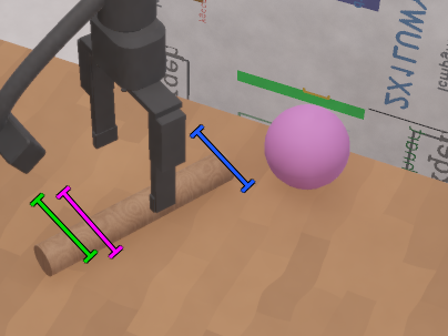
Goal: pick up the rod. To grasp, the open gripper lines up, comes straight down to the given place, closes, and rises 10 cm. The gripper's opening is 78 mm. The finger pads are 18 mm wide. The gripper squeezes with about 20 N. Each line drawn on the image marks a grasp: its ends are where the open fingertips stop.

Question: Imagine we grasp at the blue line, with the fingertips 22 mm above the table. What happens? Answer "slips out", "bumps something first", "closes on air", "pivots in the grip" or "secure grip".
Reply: slips out
